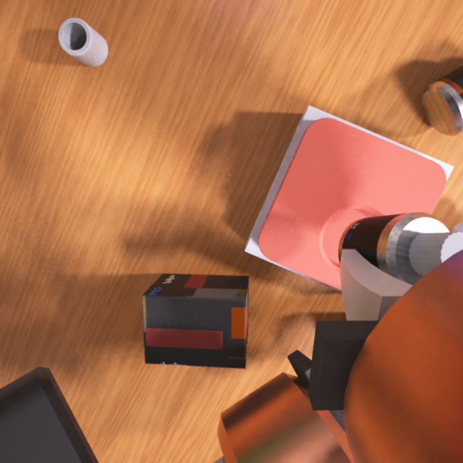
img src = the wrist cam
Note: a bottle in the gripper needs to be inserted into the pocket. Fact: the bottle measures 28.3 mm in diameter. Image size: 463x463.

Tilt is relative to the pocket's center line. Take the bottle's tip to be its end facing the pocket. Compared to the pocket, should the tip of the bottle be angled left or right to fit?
Right.
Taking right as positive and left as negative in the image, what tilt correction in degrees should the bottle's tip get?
20°
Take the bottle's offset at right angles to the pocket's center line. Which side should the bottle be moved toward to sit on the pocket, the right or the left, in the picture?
right
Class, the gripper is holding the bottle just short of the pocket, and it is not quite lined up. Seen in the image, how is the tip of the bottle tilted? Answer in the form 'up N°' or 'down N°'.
down 11°
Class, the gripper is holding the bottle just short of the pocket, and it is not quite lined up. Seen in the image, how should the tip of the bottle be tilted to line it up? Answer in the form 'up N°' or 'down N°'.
up 11°
